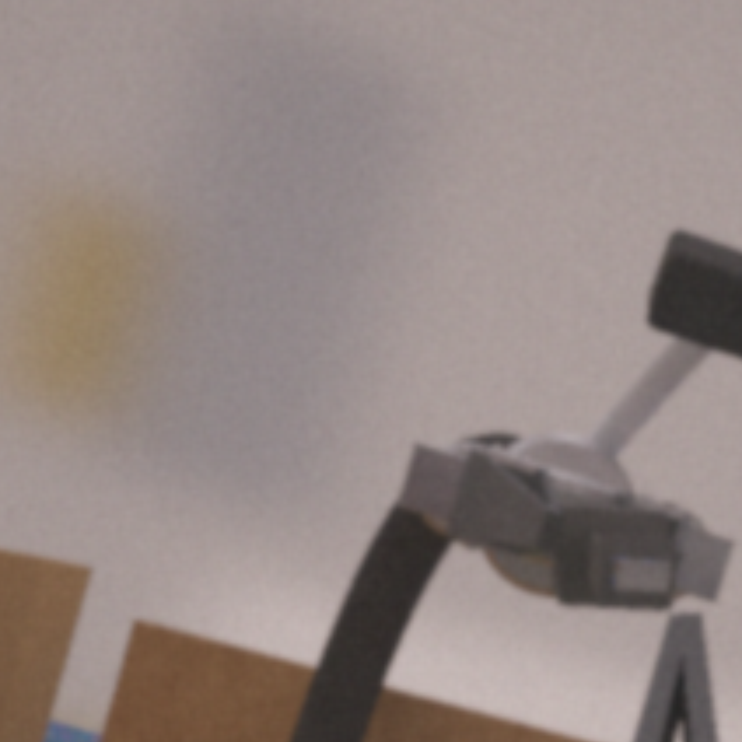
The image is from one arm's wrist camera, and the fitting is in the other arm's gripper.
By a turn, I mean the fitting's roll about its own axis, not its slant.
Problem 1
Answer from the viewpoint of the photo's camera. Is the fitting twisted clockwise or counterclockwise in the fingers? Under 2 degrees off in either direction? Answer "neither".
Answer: counterclockwise
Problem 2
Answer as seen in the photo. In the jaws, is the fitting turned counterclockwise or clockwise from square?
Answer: counterclockwise
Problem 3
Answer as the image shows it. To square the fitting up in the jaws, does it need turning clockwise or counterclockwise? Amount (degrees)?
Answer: clockwise, 13 degrees
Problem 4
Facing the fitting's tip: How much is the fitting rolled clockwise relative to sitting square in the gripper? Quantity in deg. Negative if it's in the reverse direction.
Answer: -13
